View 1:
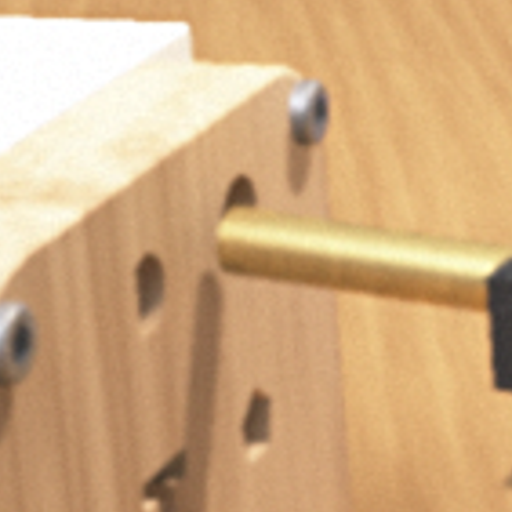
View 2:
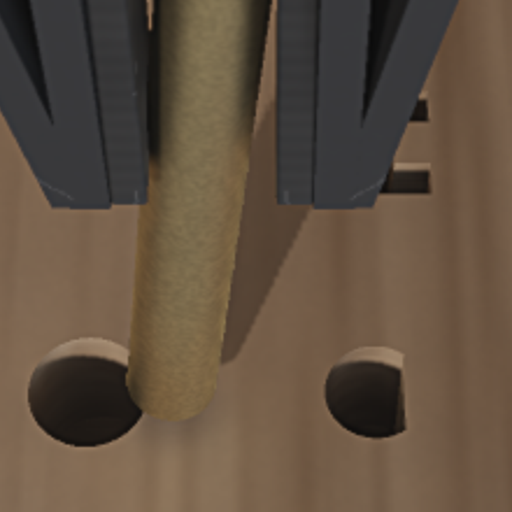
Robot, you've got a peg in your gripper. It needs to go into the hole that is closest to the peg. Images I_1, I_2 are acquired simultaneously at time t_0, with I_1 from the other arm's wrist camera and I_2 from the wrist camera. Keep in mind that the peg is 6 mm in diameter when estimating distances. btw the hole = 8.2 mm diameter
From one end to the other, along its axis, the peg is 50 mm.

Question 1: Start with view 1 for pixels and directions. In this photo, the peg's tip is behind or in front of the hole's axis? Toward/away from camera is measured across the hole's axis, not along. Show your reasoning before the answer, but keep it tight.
View 1: leading end at x=233, y=240, hole at x=240, y=219
View 2: leading end at x=171, y=381, hole at x=88, y=391
Let g be the gap along the axis, d the offset away from view 1's camera, and s the offset downward in view 1
s ≈ 1.9 mm
In view 1 it looks -0.5 mm out along the axis: 0.92 g + 0.4 d = -0.5
In view 2 it looks 5.6 mm across the axis (right is positive): -0.85 d + 0.53 s = 5.6
Solving: g = 1.8 mm, d = -5.4 mm
Answer: In front
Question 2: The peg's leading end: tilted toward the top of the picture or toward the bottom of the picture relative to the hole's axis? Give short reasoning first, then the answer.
Leading end at x=233, y=240
20 mm back along its center line: x=439, y=270
If it were straight, that would be at x=447, y=254
The difference has a component of 17.0 px toward the bottom of the picture
At about 11.75 px/mm, that's 17.0 / 11.75 = 1.4 mm
Its rear end leans asin(1.4 / 20) = 4° that way, so its leading end points toward the top of the picture
Answer: Up
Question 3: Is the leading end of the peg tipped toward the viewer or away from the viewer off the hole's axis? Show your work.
Leading end at x=233, y=240
20 mm back along its center line: x=439, y=270
If it were straight, that would be at x=447, y=254
The difference has a component of 5.6 px toward the viewer
At about 3.93 px/mm, that's 5.6 / 3.93 = 1.4 mm
Its rear end leans asin(1.4 / 20) = 4° that way, so its leading end points away from the viewer
Answer: Away
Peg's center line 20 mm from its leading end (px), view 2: x=188, y=221
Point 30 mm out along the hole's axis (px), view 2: x=46, y=158
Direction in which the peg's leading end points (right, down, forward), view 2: [-0.09, 0.50, 0.86]
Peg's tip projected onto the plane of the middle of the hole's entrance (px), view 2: x=172, y=392
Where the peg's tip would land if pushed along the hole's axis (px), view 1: x=214, y=239
